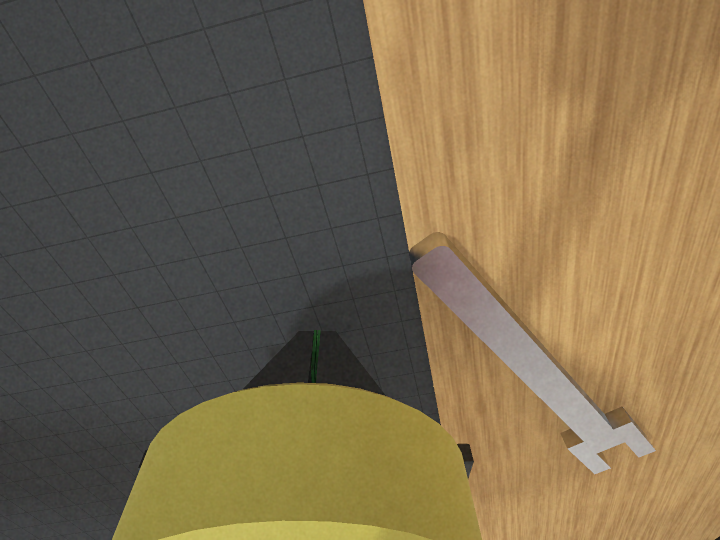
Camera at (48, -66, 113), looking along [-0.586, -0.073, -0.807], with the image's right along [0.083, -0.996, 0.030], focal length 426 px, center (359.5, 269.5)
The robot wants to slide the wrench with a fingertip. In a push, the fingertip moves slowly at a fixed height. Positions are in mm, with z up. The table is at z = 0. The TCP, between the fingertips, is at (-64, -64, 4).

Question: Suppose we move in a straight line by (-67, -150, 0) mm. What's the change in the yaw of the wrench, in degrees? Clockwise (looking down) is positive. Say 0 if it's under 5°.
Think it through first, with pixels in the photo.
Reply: The push goes from (318, 342) to (629, 452).
In the photo, it goes mostly right.
The center of mass is at (552, 383).
The push's line passes below the center of mass.
Pushing right, below the center of mass, turns it counterclockwise.
Answer: -19

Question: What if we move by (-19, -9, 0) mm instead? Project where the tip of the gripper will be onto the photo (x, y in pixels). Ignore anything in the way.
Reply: (341, 377)

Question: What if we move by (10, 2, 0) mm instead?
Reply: (313, 321)
